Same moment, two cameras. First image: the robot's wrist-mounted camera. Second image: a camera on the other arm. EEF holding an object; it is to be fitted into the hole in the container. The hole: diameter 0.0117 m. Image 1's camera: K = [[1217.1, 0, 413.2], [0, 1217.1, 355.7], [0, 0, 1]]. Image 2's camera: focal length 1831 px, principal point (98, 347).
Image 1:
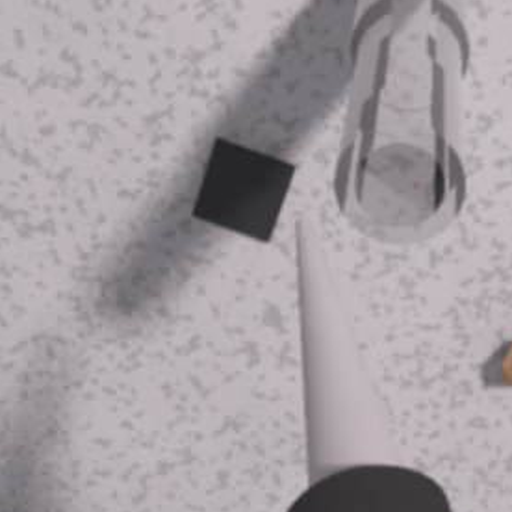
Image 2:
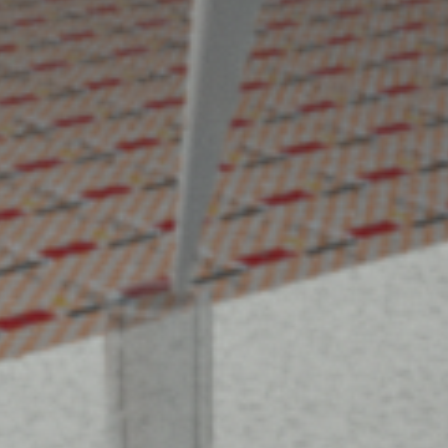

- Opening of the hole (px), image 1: (399, 185)
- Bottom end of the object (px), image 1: (303, 224)
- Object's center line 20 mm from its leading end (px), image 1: (324, 325)
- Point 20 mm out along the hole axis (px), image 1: (394, 257)
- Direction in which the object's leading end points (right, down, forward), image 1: [-0.19, -0.66, 0.73]
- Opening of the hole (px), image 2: (157, 297)
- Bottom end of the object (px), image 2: (178, 293)
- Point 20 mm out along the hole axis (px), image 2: (155, 172)
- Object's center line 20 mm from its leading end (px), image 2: (201, 158)
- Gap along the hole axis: 0.5 cm
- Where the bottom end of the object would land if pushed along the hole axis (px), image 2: (178, 325)
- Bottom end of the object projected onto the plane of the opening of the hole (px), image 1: (307, 207)
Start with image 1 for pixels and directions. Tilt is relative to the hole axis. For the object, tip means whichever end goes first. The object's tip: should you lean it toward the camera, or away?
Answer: away
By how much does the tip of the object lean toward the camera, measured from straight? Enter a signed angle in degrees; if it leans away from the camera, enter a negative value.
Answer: 8°
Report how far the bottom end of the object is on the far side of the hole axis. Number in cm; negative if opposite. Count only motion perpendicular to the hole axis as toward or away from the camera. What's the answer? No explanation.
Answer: 0.5
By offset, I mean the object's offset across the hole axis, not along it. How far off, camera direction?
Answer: 5 mm too far from the camera.
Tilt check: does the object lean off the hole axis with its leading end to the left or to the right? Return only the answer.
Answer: Left
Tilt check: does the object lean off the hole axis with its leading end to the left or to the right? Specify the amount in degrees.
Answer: 13 degrees left
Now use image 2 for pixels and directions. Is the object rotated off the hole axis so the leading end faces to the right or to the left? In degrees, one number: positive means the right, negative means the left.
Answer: -10
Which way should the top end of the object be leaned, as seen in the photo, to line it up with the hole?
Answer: Left
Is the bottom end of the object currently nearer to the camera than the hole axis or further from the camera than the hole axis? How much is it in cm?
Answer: 1.2 cm nearer
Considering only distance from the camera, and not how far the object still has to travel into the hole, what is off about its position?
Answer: It is too close to the camera
